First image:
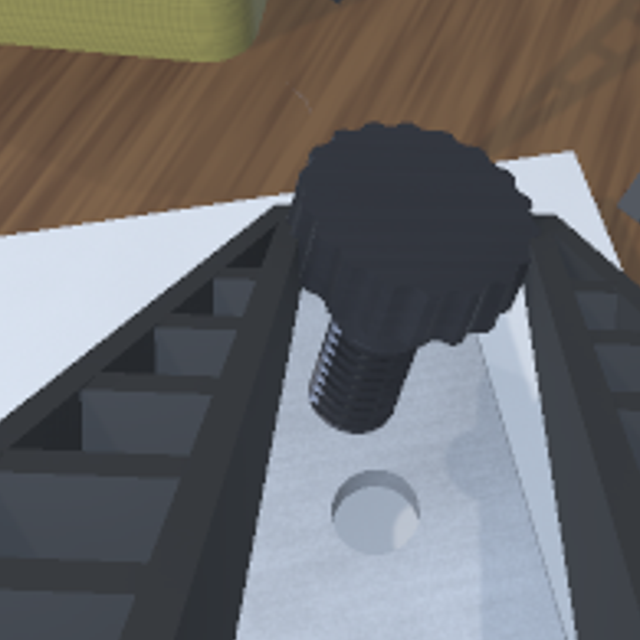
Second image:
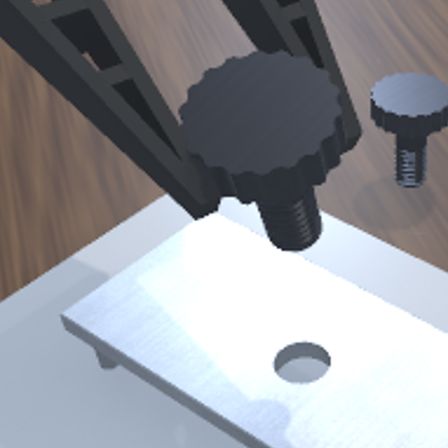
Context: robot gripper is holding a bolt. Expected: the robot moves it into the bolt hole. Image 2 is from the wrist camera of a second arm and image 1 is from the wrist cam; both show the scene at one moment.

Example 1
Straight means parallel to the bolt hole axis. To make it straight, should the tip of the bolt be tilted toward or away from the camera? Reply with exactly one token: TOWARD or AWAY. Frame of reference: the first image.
AWAY
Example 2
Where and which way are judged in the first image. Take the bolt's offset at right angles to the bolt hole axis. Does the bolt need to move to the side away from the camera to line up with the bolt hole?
Yes
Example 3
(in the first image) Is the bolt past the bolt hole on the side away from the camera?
No
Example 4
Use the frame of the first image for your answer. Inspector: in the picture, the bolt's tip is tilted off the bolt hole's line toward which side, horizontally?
Left
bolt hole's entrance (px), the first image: [375, 511]
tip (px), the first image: [350, 398]
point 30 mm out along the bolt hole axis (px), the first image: [376, 410]
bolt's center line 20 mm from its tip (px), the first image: [387, 295]
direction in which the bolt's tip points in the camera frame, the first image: [-0.24, 0.80, 0.55]
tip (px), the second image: [295, 230]
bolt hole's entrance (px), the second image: [302, 362]
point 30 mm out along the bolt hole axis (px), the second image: [291, 267]
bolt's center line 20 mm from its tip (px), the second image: [277, 169]
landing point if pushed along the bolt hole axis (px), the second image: [307, 350]
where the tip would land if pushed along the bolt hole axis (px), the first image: [353, 525]
